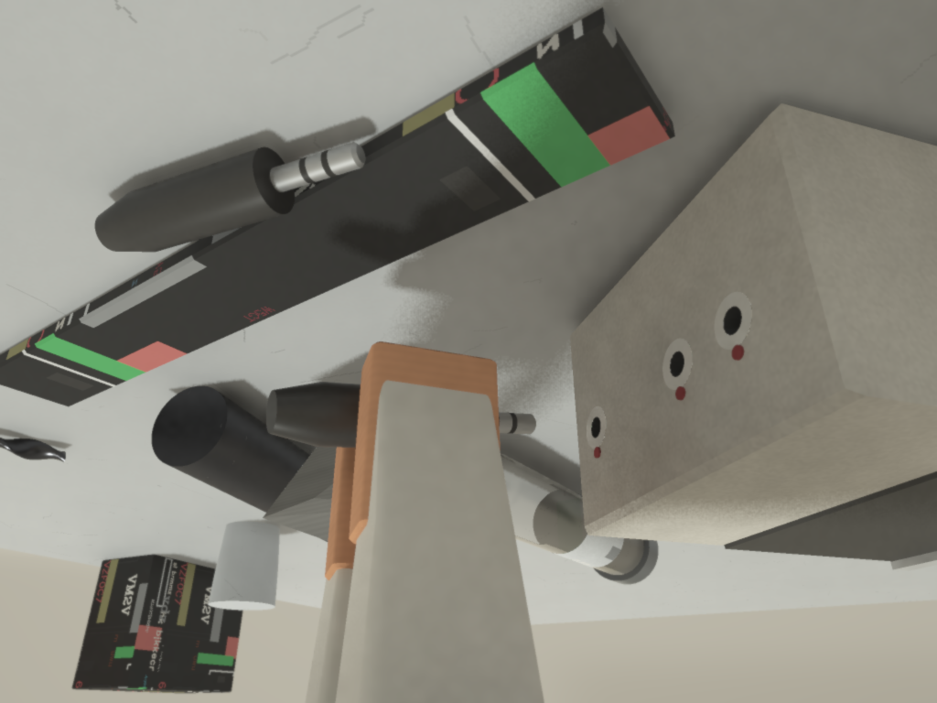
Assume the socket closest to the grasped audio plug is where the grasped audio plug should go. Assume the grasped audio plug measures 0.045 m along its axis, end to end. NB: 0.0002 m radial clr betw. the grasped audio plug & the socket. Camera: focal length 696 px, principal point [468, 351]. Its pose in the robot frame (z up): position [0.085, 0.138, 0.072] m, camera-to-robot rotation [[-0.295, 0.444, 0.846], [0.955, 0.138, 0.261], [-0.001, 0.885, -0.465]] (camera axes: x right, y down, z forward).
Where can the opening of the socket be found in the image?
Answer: [596, 427]

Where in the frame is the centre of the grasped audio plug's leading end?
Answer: [532, 424]

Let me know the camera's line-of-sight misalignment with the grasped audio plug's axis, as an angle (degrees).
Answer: 56

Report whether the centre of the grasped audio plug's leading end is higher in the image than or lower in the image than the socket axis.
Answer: lower

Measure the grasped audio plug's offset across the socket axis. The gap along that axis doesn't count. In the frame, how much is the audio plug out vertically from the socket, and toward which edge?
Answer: 0.7 mm, toward the bottom edge

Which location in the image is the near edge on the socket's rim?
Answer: [601, 428]

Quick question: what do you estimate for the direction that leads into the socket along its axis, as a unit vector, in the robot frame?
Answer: [0.00, 1.00, 0.00]

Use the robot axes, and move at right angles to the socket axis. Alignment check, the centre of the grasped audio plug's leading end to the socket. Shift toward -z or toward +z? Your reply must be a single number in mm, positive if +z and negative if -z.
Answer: -1.1

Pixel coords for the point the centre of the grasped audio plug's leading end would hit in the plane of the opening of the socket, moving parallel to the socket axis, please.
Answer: [598, 432]

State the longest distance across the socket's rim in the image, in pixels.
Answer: 22

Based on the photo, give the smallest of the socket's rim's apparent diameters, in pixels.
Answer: 10

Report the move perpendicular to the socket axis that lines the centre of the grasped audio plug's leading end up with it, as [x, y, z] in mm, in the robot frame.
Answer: [0.8, 0.0, -1.1]

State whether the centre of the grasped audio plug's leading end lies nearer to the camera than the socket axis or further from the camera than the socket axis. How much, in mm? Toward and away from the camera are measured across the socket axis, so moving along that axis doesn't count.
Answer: 1.2 mm nearer

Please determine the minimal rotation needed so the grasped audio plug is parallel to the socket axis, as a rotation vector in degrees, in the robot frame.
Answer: [8, 0, 11]

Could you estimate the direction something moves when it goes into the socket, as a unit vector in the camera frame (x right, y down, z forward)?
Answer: [0.96, 0.14, 0.26]

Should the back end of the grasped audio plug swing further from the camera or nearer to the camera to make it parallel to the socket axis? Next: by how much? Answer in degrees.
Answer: 13 degrees further

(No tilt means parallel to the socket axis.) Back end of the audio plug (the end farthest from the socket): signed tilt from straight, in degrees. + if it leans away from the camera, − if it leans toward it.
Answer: -13°

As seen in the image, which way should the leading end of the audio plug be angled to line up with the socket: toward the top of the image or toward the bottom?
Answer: bottom
